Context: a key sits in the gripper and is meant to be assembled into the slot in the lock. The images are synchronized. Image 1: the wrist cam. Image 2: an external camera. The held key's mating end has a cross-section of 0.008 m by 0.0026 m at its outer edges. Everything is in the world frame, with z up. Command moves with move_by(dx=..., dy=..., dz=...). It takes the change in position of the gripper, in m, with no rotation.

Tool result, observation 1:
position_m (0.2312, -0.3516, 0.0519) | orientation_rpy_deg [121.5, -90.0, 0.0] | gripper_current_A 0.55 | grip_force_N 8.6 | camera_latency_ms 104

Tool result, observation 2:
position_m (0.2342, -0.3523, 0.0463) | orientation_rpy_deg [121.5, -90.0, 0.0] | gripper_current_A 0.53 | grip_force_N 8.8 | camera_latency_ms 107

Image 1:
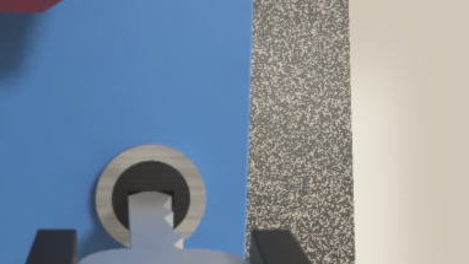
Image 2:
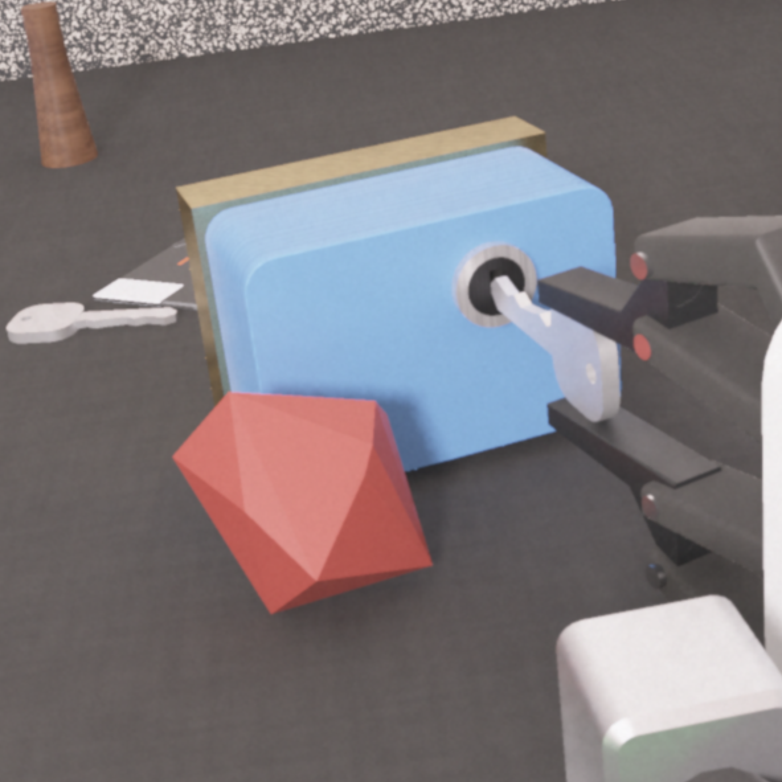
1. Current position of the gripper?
(0.2342, -0.3523, 0.0463)
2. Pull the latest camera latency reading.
107 ms
